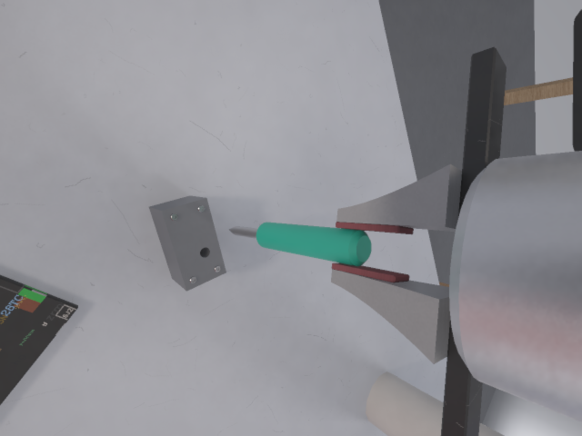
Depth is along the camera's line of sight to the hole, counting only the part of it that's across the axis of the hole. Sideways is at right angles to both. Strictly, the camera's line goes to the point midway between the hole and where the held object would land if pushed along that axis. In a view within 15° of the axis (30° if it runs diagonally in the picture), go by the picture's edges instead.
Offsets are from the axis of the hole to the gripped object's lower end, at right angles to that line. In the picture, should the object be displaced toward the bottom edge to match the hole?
Yes

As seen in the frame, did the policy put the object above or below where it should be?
Above

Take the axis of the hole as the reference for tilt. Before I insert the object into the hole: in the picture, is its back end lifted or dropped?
Lifted

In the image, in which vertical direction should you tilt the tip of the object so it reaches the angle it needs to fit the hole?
Up

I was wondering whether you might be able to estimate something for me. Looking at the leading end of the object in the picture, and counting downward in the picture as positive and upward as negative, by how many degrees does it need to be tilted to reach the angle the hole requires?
-4.3°

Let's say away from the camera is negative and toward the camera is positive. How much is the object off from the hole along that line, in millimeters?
-5.7 mm
